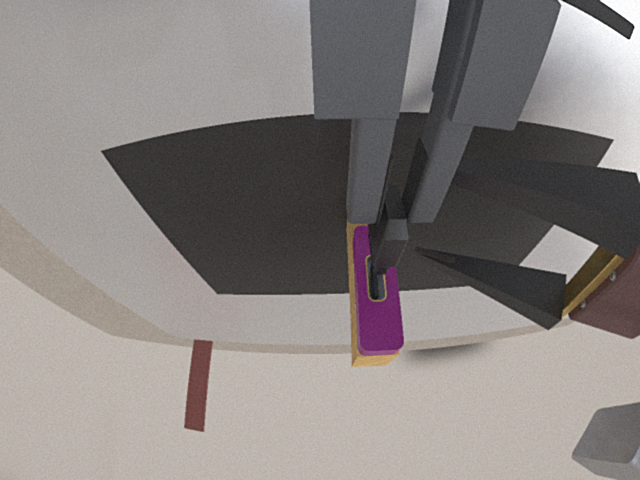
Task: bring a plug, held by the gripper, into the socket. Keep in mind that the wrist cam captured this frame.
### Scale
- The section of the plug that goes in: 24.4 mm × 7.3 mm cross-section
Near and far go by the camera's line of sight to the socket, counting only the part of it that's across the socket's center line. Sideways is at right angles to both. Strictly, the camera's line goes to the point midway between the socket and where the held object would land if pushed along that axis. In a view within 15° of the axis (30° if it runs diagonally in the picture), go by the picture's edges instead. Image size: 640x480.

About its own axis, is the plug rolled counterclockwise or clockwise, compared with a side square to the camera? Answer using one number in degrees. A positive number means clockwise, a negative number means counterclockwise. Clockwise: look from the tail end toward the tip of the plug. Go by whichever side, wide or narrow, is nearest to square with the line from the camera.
-23
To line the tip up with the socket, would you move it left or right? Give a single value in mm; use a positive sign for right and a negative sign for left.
2.7
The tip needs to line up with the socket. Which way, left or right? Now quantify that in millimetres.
Right, 2.7 mm
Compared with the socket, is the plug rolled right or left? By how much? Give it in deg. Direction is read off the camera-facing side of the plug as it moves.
Right, 2°
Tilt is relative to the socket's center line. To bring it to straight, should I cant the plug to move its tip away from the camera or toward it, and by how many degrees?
Tip away from the camera, 2°
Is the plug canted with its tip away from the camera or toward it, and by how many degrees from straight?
Tip toward the camera, 2°
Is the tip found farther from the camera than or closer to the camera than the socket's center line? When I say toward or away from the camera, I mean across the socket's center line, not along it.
Farther
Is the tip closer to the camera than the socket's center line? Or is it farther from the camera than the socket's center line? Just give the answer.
Farther
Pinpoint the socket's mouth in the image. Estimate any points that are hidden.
(375, 277)
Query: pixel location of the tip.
(377, 252)
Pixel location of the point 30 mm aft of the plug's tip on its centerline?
(390, 212)
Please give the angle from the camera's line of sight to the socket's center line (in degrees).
27°
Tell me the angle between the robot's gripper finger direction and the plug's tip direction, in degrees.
2°
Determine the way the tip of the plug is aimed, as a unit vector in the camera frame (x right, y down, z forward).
[-0.01, 0.57, 0.82]
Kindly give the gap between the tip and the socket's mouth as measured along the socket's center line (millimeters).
12.6 mm
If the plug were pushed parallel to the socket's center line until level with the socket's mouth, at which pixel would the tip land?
(374, 264)
